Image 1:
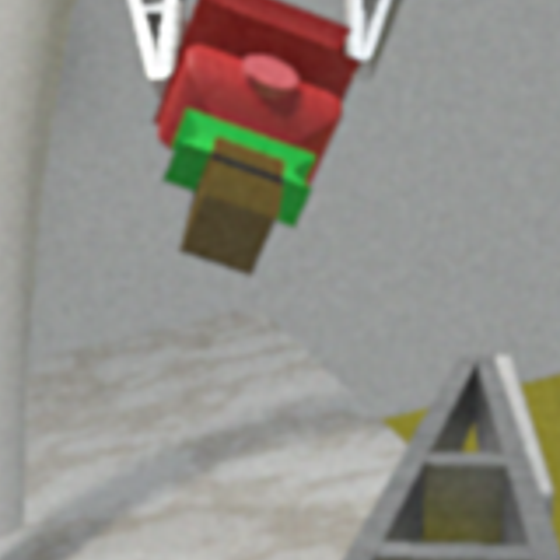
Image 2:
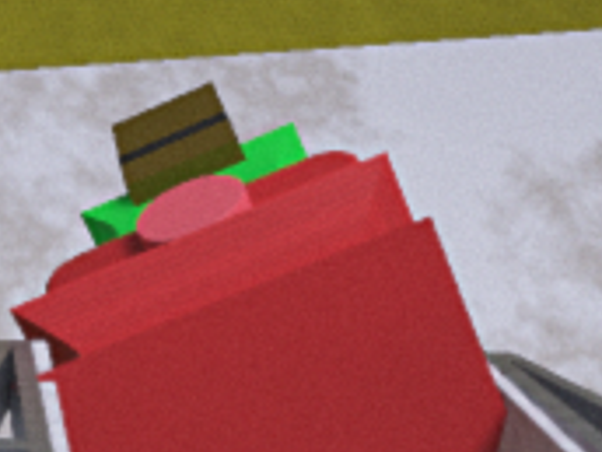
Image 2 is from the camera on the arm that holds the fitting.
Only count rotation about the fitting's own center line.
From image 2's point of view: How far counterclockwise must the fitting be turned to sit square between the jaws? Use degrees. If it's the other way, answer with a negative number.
-28

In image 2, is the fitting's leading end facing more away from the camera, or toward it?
away
